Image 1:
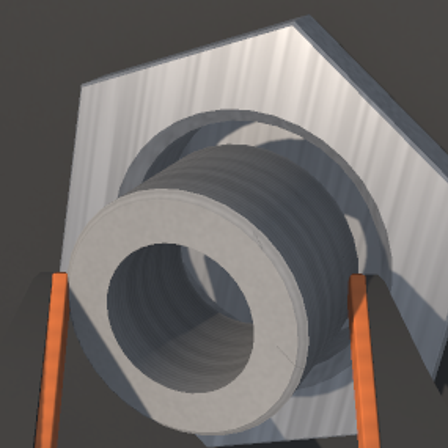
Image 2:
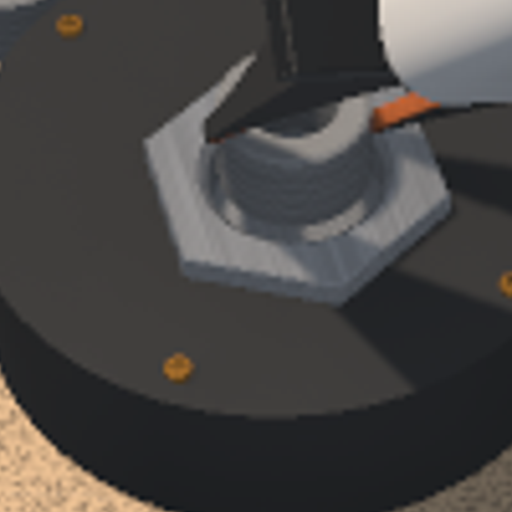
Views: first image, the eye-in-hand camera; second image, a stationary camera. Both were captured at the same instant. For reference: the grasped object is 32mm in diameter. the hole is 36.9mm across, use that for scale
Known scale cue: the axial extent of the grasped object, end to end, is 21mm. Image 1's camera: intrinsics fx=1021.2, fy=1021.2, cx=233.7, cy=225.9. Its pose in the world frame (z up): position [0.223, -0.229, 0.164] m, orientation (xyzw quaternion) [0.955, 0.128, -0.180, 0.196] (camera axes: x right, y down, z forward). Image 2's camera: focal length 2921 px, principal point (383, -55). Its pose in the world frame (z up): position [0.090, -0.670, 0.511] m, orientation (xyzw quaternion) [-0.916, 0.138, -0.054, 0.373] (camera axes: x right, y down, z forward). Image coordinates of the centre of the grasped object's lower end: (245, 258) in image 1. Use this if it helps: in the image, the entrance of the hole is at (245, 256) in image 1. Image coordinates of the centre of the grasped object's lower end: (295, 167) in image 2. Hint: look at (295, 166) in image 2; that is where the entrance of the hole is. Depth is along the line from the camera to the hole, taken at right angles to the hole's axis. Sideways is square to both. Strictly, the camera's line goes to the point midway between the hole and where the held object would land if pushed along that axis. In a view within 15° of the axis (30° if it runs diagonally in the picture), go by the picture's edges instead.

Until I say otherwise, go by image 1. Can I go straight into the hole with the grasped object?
Yes. It's lined up and straight, so slide it straight in.

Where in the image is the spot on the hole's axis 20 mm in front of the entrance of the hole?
(180, 316)

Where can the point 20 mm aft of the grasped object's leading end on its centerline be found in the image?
(180, 318)

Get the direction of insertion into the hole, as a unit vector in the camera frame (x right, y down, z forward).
[0.39, -0.33, 0.86]

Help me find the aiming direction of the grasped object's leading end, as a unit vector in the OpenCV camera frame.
[0.39, -0.33, 0.86]

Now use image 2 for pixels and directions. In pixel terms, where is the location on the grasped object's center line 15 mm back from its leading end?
(293, 119)

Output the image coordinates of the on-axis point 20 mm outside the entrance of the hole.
(292, 103)

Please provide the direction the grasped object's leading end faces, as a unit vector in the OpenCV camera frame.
[0.00, 0.70, 0.72]

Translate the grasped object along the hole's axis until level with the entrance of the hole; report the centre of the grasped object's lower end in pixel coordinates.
(295, 167)

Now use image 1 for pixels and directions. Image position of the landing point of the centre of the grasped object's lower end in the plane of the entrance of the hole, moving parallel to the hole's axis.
(245, 257)
